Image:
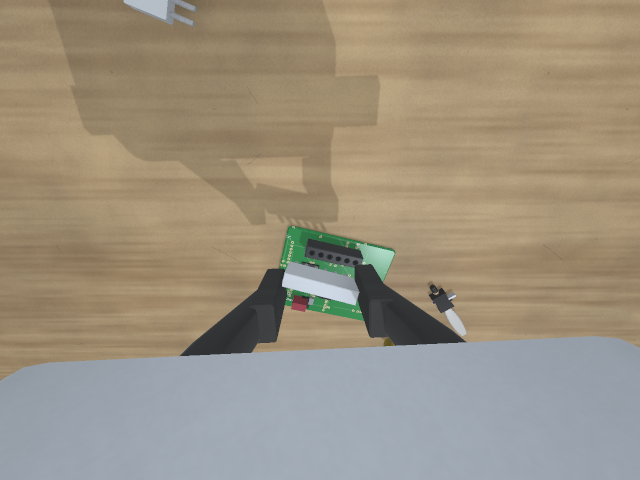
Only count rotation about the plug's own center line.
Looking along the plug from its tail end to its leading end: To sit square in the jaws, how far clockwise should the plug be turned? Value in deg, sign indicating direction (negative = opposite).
-18

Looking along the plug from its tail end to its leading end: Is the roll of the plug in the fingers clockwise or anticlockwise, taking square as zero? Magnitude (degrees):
clockwise, 18°

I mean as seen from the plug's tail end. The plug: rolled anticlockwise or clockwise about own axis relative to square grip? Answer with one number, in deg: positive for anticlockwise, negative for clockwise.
-18

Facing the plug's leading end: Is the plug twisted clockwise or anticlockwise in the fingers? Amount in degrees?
anticlockwise, 18°
